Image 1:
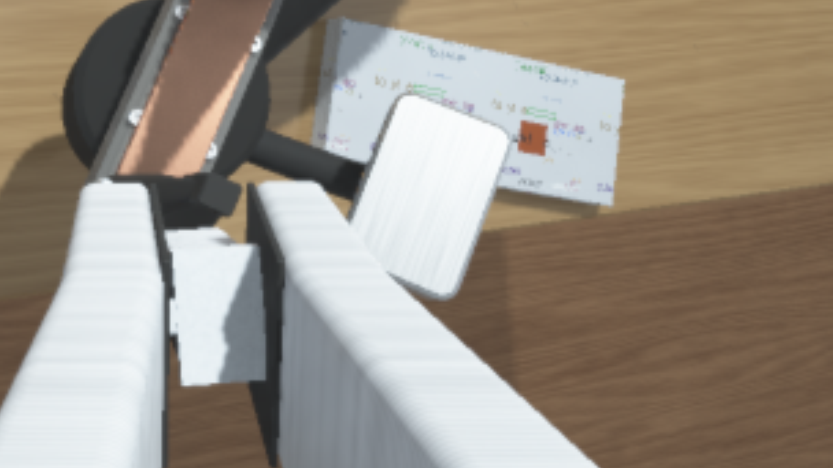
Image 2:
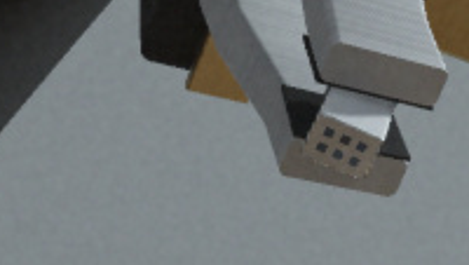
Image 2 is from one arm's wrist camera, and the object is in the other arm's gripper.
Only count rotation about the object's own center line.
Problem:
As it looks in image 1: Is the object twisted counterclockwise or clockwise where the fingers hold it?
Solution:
Counterclockwise
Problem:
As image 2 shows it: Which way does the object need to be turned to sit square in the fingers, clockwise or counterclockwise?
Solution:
Counterclockwise
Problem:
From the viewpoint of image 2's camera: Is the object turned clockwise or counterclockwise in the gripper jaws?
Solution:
Clockwise
